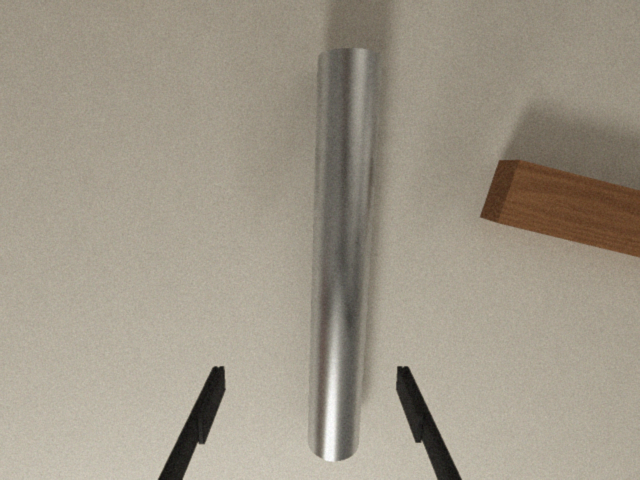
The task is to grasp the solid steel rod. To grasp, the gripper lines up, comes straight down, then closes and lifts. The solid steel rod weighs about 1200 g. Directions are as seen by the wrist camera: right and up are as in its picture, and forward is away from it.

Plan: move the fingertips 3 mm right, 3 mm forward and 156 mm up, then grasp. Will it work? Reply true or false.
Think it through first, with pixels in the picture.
Open fingertips: [234, 34] and [401, 37]
Their height above the table: 18 mm
Way in: clear.
Between the pads: nothing. They close 2 mm to the side of it.
Answer: false

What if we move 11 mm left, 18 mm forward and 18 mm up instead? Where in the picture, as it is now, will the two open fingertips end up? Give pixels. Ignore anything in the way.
[213, 328] and [366, 328]

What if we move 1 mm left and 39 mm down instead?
[222, 465] and [393, 463]

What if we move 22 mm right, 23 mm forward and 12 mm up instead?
[280, 336] and [429, 336]

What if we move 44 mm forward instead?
[245, 347] and [379, 347]

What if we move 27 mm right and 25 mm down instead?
[286, 433] and [456, 432]

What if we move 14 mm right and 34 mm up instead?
[255, 301] and [426, 301]

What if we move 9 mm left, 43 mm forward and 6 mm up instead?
[229, 337] and [364, 337]

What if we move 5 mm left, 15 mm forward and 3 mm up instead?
[223, 359] and [380, 358]
